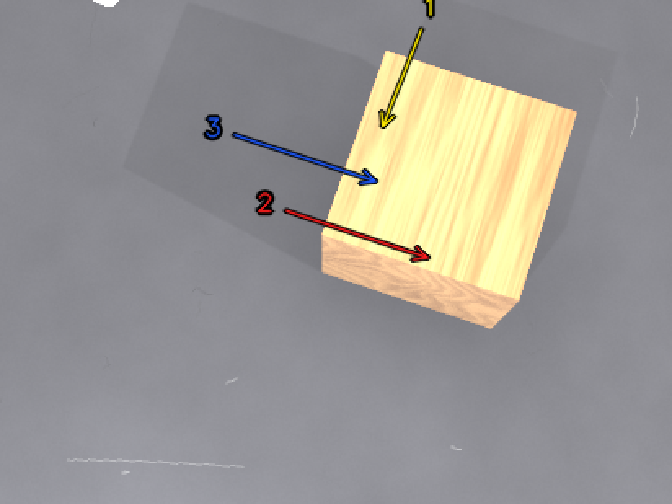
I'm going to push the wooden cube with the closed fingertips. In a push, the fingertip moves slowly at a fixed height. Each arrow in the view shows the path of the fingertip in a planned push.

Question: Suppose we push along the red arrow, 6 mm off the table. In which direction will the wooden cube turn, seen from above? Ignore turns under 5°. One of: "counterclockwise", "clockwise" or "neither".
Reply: counterclockwise
